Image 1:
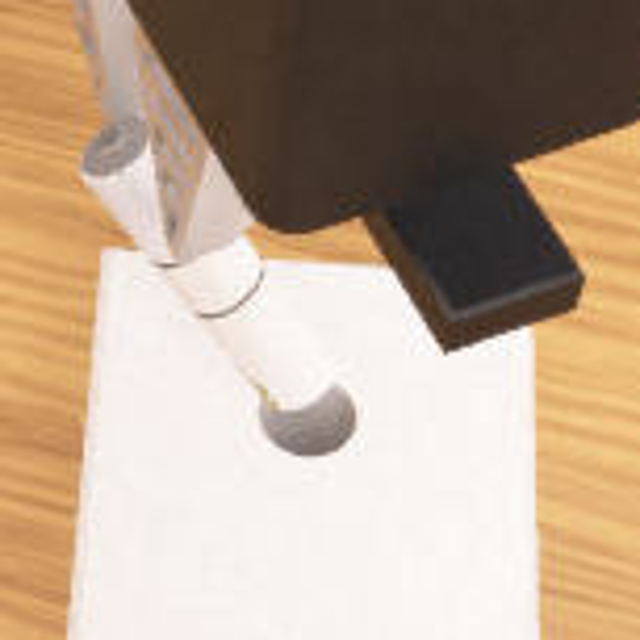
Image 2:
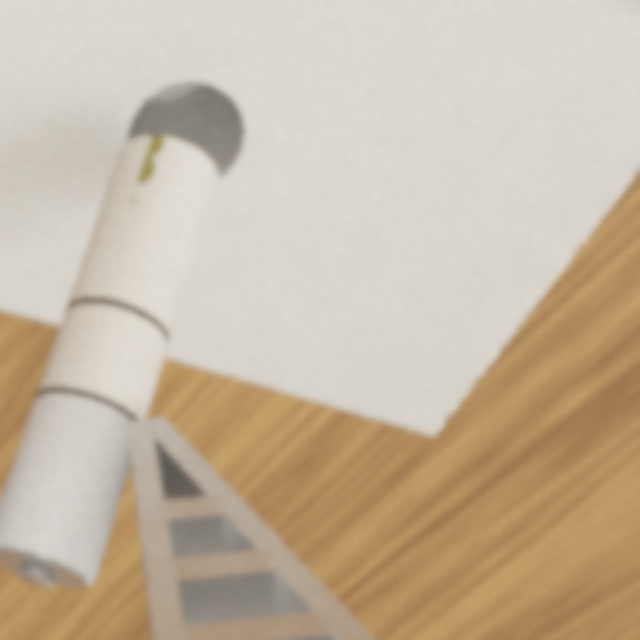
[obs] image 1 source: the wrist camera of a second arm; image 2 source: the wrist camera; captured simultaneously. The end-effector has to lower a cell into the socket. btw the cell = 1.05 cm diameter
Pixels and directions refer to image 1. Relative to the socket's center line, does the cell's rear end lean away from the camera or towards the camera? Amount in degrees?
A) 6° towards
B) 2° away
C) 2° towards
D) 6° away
D
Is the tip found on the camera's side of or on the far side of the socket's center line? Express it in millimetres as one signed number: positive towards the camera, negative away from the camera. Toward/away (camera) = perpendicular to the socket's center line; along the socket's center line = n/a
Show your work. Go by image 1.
Image 1: tip at (301, 379), socket at (307, 415)
Image 2: tip at (169, 166), socket at (185, 139)
Let g be the gap along the axis, d the offset away from image 1's camera, and s the offset to the right in image 1
s ≈ -1.3 mm
In image 1 it looks 4.4 mm out along the axis: 0.55 g + 0.84 d = 4.4
In image 2 it looks 2.1 mm out along the axis: 0.46 g - 0.61 d - 0.65 s = 2.1
Solving: g = 5.2 mm, d = 1.8 mm
Answer: -1.8
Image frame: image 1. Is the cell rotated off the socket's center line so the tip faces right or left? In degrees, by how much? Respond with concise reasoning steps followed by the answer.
Tip at (301, 379)
30 mm back along its center line: (177, 224)
If it were straight, that would be at (322, 234)
The difference has a component of 146.7 px left
At about 8.66 px/mm, that's 146.7 / 8.66 = 16.9 mm
Its rear end leans asin(16.9 / 30) = 34° that way, so its tip points right
Answer: 34° right
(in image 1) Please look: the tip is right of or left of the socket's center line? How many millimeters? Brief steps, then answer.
Tip at (301, 379), socket at (307, 415)
Gap along the axis ≈ 5.1 mm
Pushed straight in, it lands at (298, 401)
Its miss has a component of 10.9 px left
Scale that way ≈ 8.1 px/mm
Offset = 10.9 / 8.1 = 1.3 mm
Answer: 1.3 mm left
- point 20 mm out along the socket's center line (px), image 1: (321, 324)
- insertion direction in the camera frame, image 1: [0.06, 0.57, 0.82]
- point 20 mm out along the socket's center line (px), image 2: (211, 239)
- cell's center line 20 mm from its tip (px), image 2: (113, 338)
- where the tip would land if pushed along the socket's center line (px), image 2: (164, 143)
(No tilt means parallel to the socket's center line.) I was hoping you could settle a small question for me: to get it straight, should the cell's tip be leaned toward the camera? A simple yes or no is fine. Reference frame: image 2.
No
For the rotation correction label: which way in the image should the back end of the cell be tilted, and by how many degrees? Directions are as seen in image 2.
Right, 26°
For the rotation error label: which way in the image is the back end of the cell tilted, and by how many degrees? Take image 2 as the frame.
Left, 26°
